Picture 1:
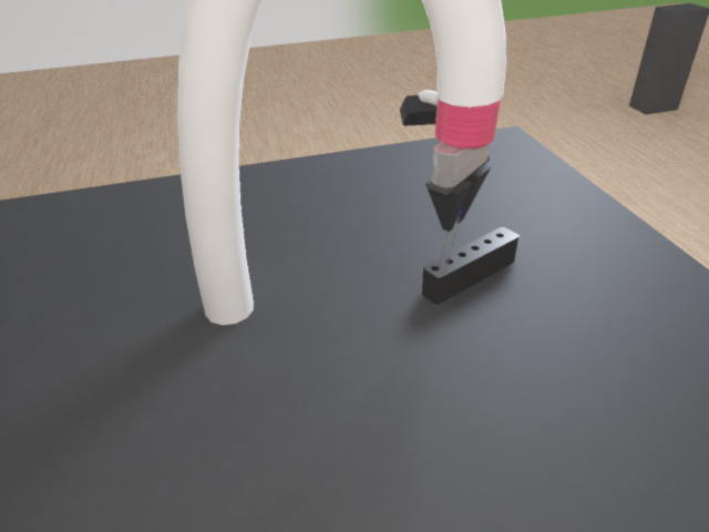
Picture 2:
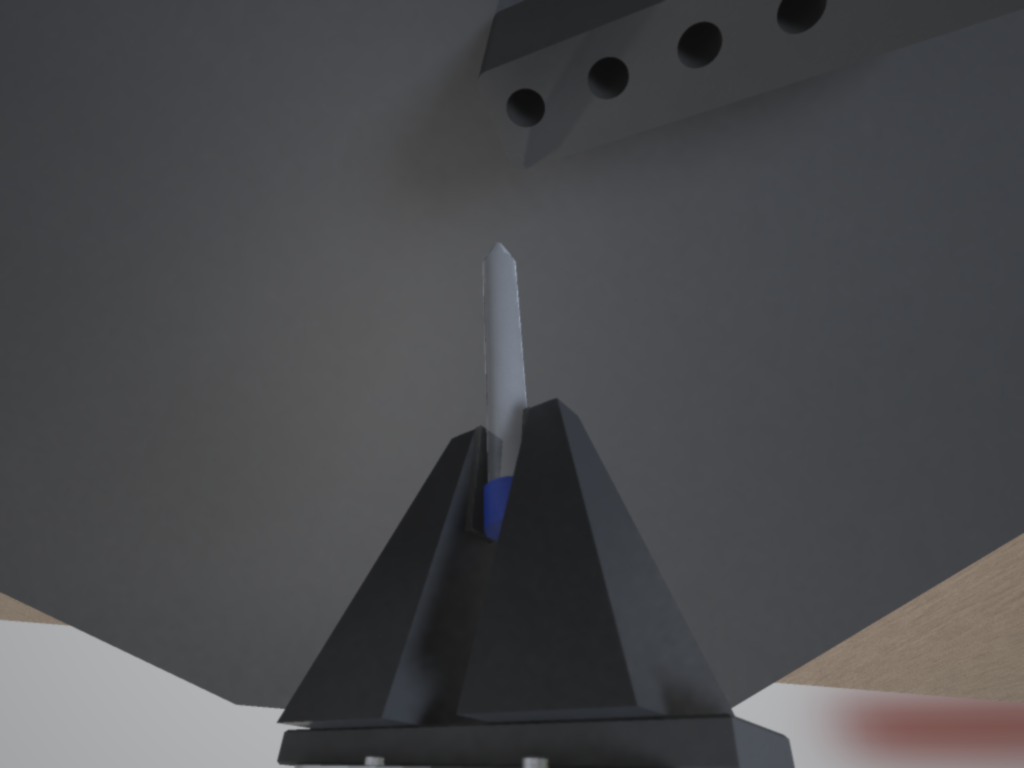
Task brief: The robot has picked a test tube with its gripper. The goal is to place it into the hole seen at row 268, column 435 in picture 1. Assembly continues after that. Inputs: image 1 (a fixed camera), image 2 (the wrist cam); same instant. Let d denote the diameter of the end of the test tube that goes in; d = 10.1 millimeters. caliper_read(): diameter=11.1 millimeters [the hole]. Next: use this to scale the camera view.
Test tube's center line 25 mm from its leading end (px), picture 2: (500, 301)
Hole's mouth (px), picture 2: (525, 108)
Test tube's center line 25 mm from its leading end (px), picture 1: (445, 257)
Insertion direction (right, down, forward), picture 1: [0.03, 0.80, 0.59]

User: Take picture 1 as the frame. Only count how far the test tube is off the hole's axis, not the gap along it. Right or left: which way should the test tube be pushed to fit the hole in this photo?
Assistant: It should be pushed to the left.

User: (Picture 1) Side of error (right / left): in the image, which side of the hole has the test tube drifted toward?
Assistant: Right
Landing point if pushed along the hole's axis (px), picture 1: (440, 286)
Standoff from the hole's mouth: 17.5 mm
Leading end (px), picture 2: (498, 245)
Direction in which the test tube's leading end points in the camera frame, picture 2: [-0.05, -0.79, 0.61]
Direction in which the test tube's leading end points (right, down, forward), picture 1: [-0.09, 0.81, 0.58]

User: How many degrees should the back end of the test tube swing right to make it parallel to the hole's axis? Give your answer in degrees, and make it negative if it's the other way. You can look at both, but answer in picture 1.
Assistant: -7

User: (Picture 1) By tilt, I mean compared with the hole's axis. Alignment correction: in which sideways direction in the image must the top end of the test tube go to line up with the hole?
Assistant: Left
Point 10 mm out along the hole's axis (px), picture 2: (523, 126)

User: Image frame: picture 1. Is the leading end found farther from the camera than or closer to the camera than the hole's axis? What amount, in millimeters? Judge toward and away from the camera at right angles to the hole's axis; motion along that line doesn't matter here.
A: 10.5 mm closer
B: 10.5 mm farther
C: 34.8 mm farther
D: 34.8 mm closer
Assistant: D
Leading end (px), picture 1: (441, 274)
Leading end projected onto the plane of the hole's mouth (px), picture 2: (502, 212)

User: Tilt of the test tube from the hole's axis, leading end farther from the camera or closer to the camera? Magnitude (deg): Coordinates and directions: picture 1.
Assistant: 2° closer

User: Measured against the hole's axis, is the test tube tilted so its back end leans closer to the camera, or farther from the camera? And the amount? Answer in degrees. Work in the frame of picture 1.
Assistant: 2° farther

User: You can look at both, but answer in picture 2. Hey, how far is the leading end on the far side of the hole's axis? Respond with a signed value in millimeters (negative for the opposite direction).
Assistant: 35.6

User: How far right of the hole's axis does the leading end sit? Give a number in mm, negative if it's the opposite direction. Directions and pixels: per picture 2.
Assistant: -2.6

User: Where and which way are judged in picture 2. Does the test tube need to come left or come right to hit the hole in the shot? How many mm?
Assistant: Right, 2.6 mm
